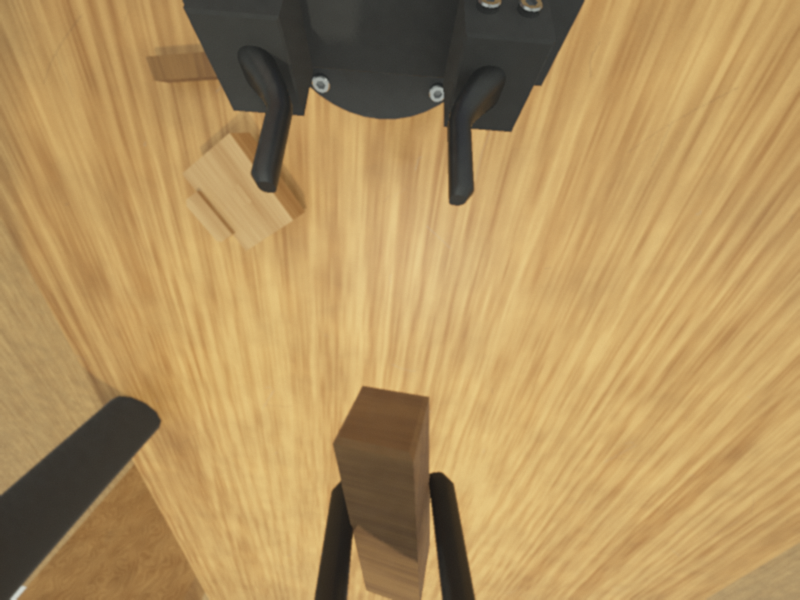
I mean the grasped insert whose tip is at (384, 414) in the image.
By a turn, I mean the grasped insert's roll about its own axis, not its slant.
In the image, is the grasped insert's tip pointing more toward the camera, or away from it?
toward
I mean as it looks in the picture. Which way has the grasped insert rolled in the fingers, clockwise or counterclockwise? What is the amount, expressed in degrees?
17 degrees clockwise
